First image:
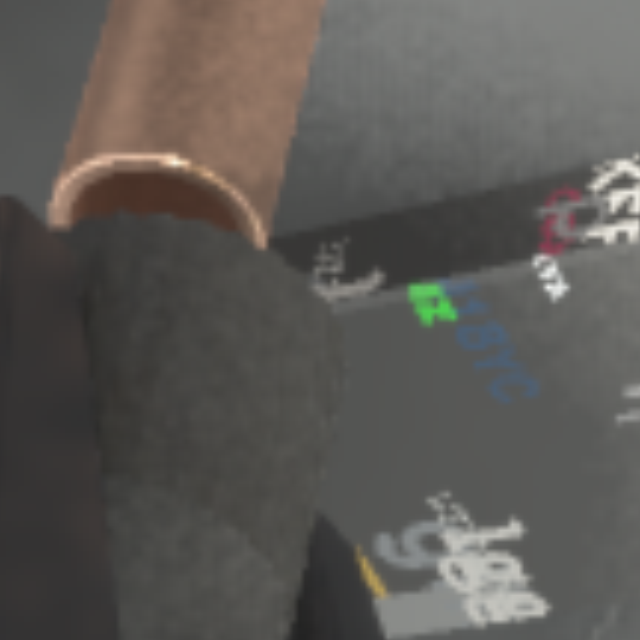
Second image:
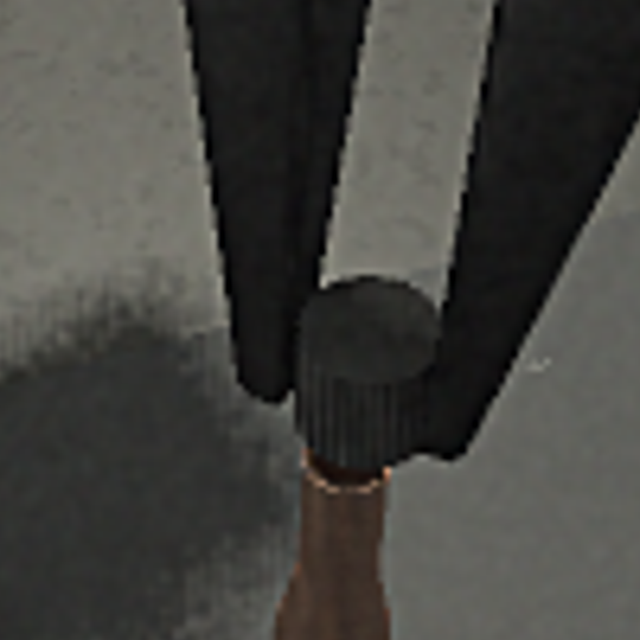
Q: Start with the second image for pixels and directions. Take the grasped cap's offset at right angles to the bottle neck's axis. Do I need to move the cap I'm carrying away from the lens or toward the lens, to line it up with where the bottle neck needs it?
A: I need to move it toward the lens.
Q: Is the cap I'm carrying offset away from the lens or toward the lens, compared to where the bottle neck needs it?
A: It's offset away from the lens.
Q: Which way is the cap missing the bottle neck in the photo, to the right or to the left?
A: It's missing it to the right.
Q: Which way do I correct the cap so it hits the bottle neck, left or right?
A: left
